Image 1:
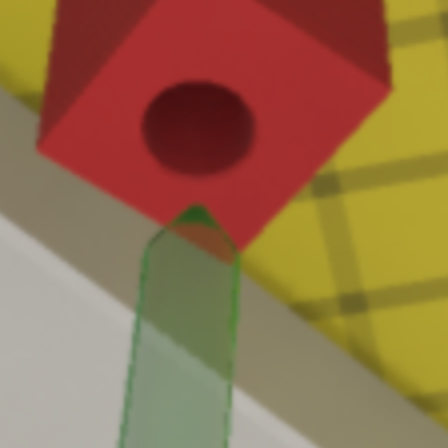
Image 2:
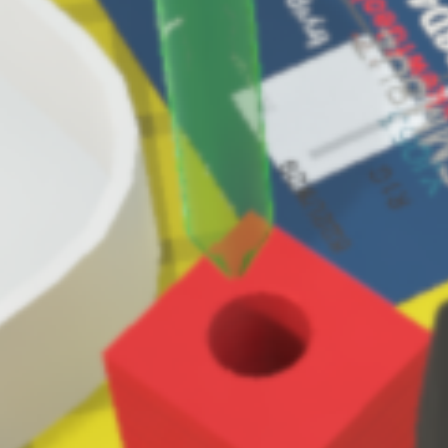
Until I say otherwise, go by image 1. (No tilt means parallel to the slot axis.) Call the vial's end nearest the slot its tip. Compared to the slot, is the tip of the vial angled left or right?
Right.
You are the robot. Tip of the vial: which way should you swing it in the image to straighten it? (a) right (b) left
b
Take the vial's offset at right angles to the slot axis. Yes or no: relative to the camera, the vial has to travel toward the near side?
Yes
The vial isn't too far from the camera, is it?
Yes, it is.
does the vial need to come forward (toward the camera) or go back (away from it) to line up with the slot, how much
forward, 1.5 mm
